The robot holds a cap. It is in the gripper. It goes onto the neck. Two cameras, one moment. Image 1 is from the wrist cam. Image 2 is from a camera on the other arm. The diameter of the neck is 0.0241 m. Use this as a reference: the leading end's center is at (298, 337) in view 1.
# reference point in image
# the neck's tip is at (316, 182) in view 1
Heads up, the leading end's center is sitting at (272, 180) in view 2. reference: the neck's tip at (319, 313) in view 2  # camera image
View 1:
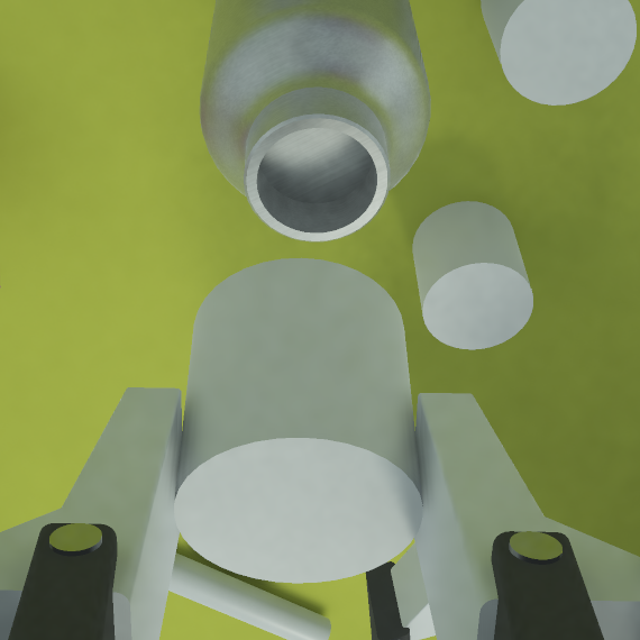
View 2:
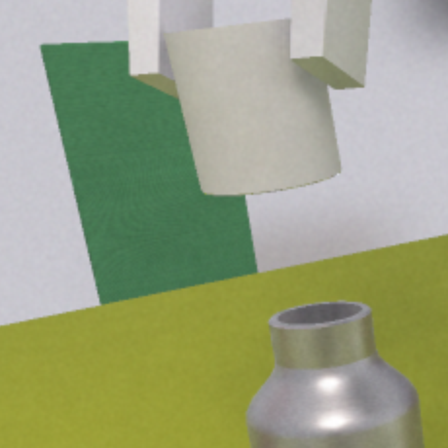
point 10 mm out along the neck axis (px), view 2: (313, 271)
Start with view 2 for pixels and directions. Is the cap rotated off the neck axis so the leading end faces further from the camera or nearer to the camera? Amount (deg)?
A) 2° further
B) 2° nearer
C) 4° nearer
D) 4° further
D
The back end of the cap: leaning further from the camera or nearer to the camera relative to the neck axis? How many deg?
4° nearer
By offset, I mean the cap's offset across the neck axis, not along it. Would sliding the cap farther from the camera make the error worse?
No
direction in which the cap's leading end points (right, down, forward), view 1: [0.01, -0.71, 0.71]
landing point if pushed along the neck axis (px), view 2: (294, 320)
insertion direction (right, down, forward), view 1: [0.01, -0.64, 0.77]
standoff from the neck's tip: 31 mm
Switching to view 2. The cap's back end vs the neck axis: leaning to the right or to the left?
left
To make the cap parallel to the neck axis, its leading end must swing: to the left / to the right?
left
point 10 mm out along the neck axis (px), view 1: (318, 215)
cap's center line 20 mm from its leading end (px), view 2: (252, 81)
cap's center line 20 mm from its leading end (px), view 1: (298, 446)
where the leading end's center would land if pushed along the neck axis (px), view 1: (298, 217)
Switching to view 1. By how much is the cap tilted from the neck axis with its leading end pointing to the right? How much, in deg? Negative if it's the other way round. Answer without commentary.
0
